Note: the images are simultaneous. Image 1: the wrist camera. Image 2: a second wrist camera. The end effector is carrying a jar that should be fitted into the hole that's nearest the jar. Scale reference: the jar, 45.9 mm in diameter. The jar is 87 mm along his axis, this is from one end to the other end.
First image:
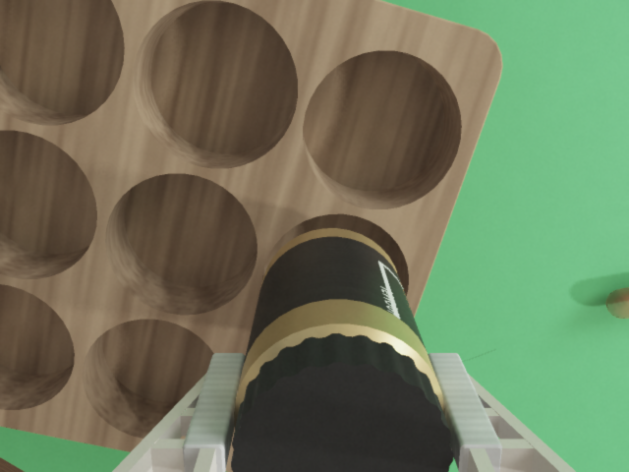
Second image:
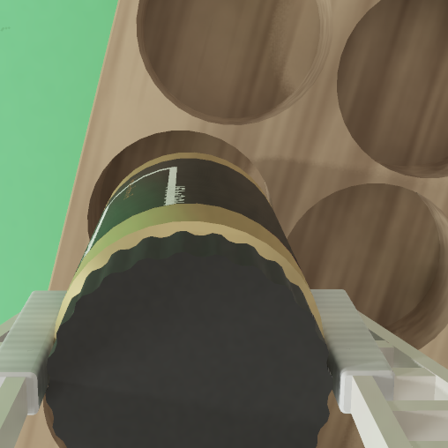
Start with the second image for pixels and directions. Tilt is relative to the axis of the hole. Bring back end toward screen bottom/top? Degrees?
Toward screen top, 2°
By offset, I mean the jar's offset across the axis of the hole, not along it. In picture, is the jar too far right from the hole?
Yes
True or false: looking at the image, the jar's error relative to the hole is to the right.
True
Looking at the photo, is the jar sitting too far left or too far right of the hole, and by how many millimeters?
Too far right, 2.4 mm
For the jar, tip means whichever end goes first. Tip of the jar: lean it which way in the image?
Right
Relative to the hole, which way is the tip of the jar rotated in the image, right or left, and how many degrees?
Left, 2 degrees
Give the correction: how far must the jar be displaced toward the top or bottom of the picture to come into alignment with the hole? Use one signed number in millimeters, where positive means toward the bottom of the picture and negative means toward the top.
-1.5 mm
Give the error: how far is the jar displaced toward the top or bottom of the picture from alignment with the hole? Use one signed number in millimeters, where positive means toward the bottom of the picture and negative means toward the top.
+1.5 mm
